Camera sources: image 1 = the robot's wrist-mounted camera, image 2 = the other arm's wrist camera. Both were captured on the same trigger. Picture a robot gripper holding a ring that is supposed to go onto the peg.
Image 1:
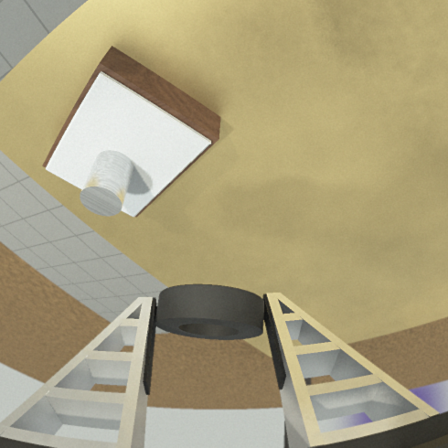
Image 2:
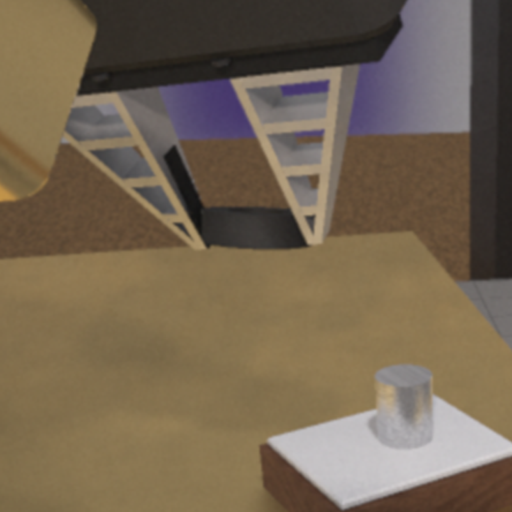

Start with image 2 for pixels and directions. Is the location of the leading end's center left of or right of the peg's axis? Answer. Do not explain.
Left
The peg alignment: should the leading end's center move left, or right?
Right
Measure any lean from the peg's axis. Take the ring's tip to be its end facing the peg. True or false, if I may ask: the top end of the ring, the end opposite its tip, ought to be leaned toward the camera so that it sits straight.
True
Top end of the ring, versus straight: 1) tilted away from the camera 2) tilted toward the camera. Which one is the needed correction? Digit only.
2
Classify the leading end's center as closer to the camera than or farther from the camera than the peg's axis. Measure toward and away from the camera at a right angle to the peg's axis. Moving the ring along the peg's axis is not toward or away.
Farther
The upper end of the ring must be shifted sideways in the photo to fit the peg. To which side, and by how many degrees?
Left, 4°
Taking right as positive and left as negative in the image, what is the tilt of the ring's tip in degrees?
-4°
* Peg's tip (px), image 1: (100, 201)
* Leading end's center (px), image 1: (211, 300)
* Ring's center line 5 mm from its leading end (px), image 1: (210, 317)
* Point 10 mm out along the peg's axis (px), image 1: (93, 223)
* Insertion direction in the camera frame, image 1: [0.11, -0.71, 0.69]
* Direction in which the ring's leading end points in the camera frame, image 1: [0.10, -0.82, 0.56]
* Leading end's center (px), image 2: (258, 243)
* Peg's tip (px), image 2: (403, 375)
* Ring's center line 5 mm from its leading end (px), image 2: (258, 225)
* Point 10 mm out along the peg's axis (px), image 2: (402, 342)
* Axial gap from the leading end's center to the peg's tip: 34 mm
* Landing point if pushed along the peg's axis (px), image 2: (269, 357)
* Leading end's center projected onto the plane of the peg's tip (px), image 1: (219, 210)
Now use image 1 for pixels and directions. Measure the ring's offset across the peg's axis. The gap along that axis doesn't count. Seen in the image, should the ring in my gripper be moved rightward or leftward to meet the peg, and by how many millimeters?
Leftward, 41 mm
